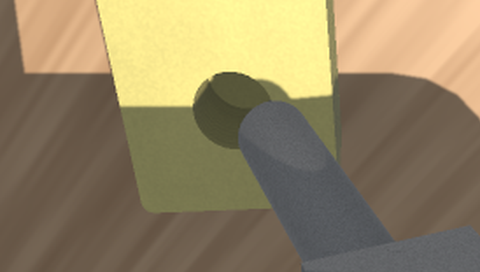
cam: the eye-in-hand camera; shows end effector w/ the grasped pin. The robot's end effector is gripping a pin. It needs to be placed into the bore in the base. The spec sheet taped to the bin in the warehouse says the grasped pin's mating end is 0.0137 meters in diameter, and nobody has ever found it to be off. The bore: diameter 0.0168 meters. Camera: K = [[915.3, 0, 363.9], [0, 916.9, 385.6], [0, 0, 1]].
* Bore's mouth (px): (233,111)
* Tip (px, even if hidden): (272,134)
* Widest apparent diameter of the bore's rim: 83 px
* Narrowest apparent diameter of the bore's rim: 75 px
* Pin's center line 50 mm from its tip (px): (356,264)
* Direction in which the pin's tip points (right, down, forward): [-0.33, -0.60, 0.73]

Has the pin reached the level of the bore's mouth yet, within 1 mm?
No
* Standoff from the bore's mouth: 17 mm
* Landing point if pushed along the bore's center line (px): (278,99)

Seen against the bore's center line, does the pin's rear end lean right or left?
Right

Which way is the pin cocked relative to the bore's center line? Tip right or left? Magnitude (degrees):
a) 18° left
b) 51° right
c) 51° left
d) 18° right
a

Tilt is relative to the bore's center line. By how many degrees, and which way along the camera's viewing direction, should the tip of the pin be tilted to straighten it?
6° toward the camera

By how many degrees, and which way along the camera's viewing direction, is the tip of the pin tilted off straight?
6° away from the camera

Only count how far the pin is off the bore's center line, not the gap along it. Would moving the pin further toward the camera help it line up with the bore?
No

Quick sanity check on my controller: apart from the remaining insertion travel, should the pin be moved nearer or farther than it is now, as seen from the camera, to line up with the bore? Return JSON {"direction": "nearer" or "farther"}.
{"direction": "farther"}
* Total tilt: 19°
